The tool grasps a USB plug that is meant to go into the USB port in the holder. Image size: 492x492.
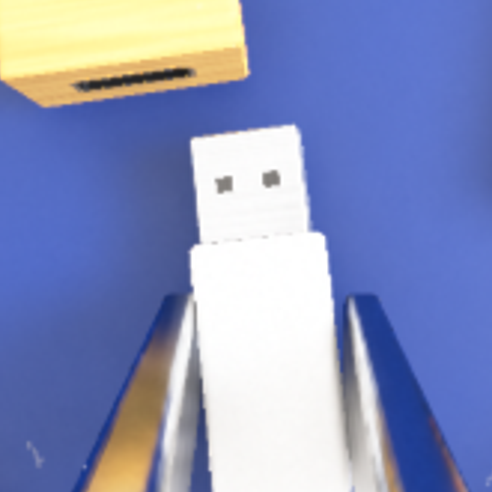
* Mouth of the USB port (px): [134, 79]
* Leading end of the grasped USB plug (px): [245, 133]
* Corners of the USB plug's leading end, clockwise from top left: [189, 137], [295, 123], [300, 128], [198, 141]
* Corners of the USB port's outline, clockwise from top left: [74, 82], [187, 66], [191, 75], [83, 91]
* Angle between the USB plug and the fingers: 63°
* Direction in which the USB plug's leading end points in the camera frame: [-0.11, -0.98, 0.18]
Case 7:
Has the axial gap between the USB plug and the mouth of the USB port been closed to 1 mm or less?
No
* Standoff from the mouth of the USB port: 7.8 mm
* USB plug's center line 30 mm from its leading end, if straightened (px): [284, 407]
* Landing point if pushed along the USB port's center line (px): [236, 66]
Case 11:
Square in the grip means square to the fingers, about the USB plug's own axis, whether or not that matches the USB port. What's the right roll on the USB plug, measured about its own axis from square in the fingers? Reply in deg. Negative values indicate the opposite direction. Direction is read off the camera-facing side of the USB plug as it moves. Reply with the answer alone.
-9
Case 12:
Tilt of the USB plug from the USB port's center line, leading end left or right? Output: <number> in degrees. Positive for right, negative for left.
2
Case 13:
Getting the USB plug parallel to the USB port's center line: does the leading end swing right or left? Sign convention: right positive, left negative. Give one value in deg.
-2
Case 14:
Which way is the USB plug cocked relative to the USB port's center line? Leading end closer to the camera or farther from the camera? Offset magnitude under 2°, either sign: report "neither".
neither
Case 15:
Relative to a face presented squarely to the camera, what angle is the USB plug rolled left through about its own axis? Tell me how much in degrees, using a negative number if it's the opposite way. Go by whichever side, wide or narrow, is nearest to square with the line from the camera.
9
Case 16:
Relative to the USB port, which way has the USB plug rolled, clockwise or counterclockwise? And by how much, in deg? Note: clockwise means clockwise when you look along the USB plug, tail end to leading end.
Counterclockwise, 9°
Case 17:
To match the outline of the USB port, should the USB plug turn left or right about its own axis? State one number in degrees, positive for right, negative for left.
9
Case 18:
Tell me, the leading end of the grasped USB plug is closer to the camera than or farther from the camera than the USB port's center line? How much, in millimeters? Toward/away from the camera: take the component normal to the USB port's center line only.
Farther, 0.2 mm
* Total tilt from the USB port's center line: 2°
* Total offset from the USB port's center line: 11.7 mm
